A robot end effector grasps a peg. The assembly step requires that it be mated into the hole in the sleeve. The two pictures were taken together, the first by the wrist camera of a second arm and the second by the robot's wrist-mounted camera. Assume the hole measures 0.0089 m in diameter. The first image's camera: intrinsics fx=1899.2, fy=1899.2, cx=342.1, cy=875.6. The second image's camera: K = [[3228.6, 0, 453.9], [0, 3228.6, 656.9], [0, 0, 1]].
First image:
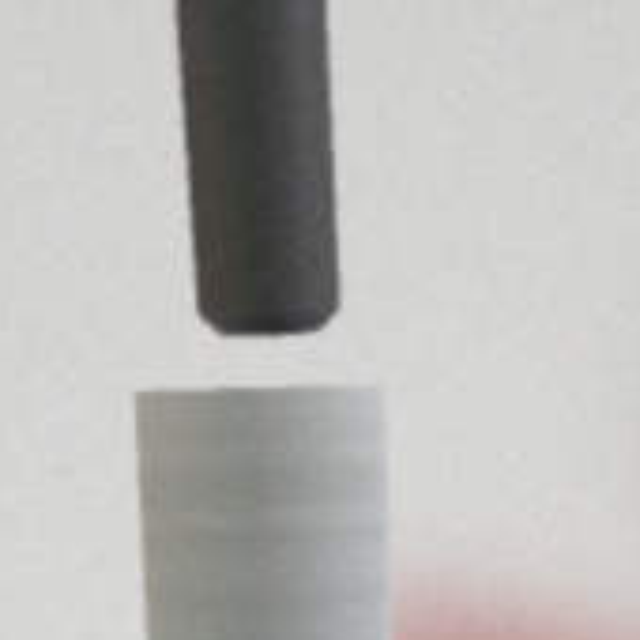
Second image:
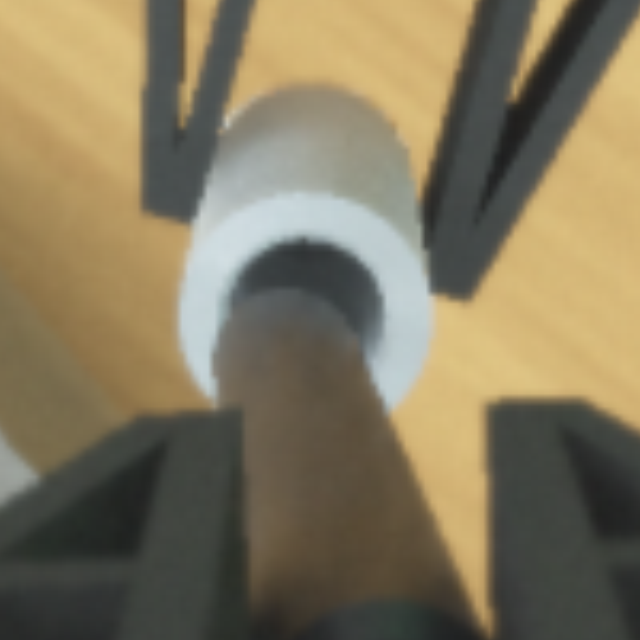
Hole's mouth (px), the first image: x=260, y=388
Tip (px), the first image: x=270, y=333
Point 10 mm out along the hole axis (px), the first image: x=254, y=197
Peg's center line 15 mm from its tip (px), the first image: x=253, y=40
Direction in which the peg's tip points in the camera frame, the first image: [0.05, 0.94, 0.34]
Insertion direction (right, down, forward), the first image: [0.02, 0.97, 0.24]
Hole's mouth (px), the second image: x=305, y=319
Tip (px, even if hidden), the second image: x=284, y=358
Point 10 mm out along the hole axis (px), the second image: x=304, y=361
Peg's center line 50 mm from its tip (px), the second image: x=336, y=543
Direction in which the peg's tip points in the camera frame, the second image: [-0.09, -0.24, 0.97]
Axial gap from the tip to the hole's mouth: 3.0 mm
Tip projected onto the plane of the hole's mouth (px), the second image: x=285, y=346
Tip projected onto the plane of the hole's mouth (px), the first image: x=272, y=388
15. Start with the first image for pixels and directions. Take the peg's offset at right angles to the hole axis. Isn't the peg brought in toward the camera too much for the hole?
No
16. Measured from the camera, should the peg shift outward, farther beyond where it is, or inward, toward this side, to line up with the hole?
Inward
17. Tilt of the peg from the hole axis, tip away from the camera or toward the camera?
Away
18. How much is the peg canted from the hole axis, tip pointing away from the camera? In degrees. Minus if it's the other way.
6
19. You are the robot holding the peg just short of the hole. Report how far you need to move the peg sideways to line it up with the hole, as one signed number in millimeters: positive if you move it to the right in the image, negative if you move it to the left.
-0.7 mm
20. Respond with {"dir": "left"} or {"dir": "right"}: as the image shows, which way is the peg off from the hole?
{"dir": "right"}
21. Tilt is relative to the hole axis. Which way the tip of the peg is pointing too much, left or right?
It points too much to the right.
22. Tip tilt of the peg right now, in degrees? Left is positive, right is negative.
-2°
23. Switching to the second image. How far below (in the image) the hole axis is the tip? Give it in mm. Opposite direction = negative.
1.5
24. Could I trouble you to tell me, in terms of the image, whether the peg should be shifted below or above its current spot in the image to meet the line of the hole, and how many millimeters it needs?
Above, 1.5 mm
